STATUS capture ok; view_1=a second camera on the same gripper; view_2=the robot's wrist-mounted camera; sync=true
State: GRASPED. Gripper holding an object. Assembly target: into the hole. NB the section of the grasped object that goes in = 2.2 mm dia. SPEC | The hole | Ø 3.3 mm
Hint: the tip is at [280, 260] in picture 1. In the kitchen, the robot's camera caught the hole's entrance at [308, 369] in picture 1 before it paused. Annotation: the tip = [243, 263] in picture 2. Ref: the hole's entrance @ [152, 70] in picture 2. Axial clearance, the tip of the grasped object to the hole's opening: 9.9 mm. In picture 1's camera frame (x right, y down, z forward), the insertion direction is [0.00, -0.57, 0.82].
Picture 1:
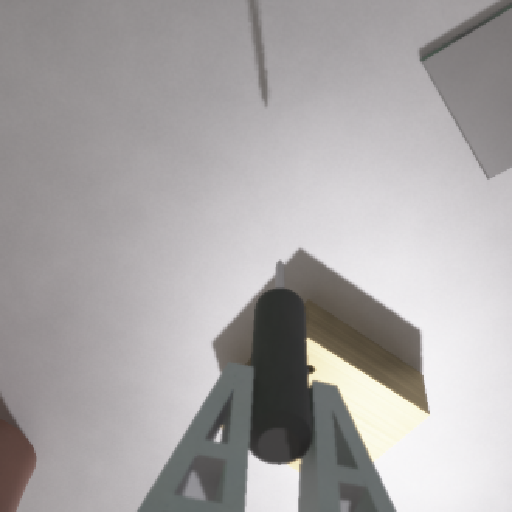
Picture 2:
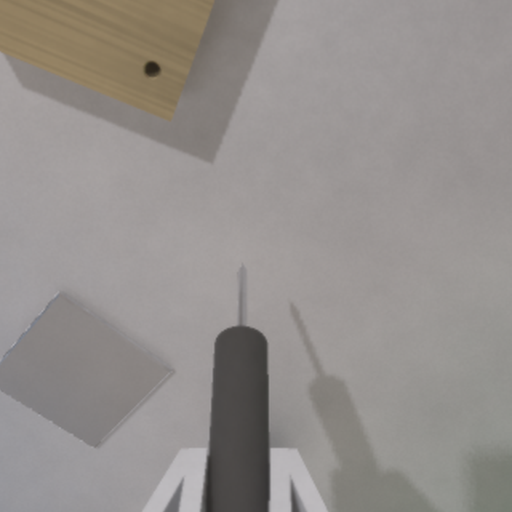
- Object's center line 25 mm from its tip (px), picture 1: [279, 304]
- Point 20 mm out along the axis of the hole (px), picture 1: [308, 417]
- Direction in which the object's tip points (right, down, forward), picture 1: [-0.03, -0.43, 0.90]
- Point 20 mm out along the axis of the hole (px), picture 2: [139, 98]
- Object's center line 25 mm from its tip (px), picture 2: [241, 336]
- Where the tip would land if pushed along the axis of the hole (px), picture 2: [244, 244]
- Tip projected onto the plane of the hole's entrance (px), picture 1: [281, 239]
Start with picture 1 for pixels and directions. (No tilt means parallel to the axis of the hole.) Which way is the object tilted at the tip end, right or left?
Left
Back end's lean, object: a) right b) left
a
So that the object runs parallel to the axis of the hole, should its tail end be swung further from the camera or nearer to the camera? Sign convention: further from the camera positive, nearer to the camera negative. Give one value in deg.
9
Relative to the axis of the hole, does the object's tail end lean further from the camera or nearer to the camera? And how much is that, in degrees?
Nearer, 9°
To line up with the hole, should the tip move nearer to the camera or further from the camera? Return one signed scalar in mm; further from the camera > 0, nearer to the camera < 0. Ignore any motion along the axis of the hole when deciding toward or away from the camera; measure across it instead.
43.9
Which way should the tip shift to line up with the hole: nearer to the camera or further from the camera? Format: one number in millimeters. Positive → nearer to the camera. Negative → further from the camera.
-43.9
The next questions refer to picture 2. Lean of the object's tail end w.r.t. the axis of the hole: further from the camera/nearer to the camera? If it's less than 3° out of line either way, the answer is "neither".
Further
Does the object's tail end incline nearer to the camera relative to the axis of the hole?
No
